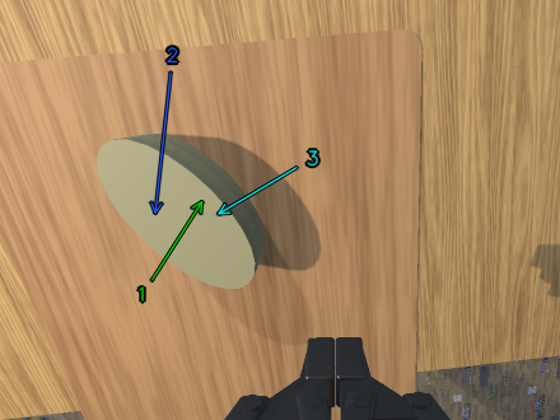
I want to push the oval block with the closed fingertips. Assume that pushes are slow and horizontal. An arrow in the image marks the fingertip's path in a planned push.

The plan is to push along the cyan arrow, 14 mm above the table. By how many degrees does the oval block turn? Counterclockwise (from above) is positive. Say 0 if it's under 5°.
-30
